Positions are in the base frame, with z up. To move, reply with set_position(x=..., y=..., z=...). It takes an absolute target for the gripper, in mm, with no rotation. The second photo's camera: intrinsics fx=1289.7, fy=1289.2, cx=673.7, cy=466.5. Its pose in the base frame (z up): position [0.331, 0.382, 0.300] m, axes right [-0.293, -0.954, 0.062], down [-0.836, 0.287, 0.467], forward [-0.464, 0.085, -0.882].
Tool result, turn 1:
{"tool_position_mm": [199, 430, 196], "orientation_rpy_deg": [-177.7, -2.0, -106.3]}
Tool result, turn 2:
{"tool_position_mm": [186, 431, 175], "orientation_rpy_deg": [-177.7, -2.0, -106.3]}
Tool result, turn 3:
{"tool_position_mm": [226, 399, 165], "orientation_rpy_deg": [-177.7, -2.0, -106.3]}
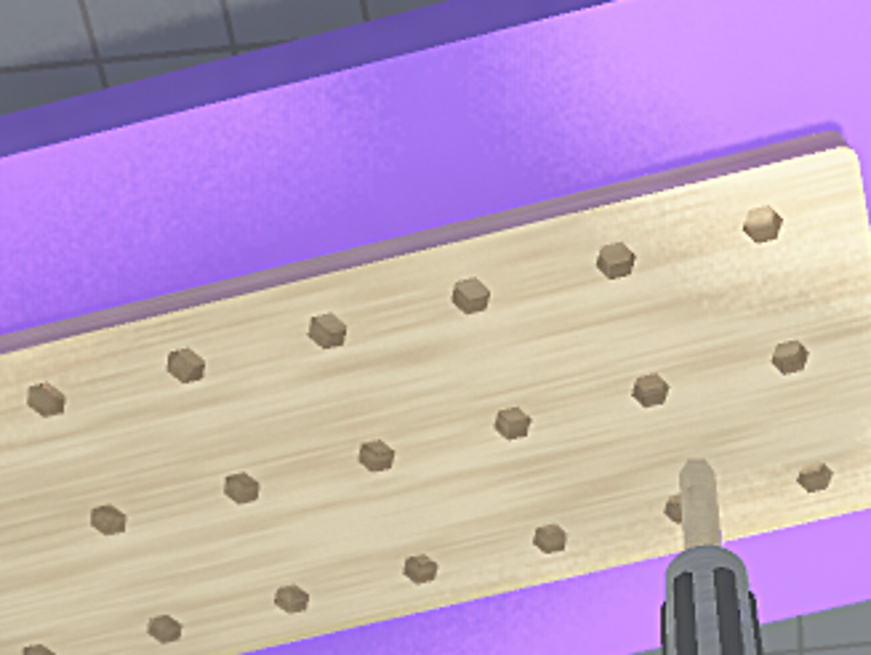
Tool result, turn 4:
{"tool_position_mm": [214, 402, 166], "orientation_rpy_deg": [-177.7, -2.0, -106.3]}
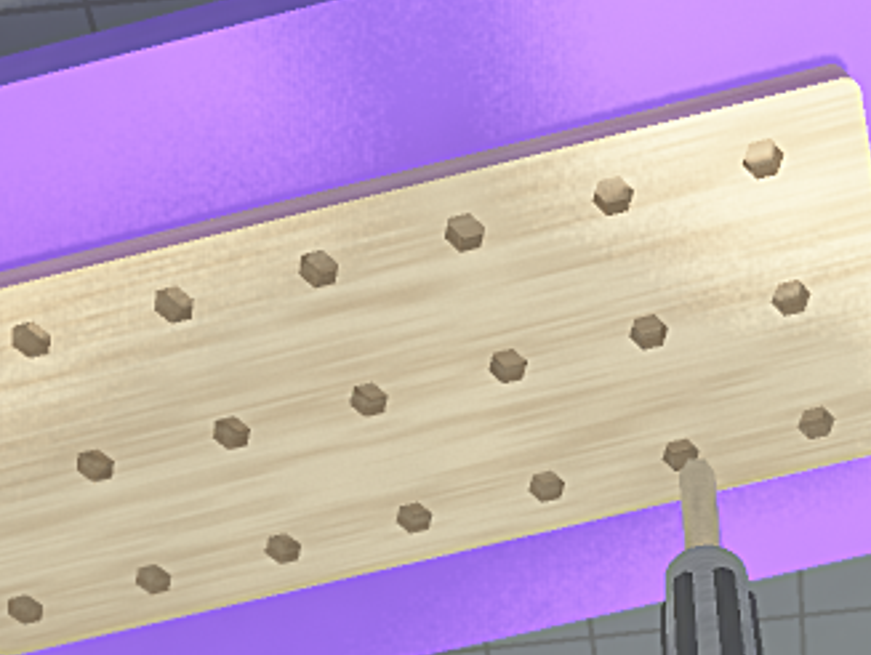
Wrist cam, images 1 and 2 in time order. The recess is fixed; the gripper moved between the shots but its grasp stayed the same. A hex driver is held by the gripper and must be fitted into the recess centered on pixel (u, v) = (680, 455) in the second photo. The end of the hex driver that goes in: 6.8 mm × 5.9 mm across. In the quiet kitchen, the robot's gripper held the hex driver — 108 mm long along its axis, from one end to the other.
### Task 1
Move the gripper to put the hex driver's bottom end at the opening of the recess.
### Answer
set_position(x=212, y=405, z=154)
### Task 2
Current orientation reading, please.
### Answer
[-177.7, -2.0, -106.3]
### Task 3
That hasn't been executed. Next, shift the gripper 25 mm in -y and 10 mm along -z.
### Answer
set_position(x=214, y=377, z=156)
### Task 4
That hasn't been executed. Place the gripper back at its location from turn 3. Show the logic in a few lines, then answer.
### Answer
Now at [214, 402, 166]
Move by [12, -3, -1]
x: 214 + 12 = 226
y: 402 - 3 = 399
z: 166 - 1 = 165
=> set_position(x=226, y=399, z=165)
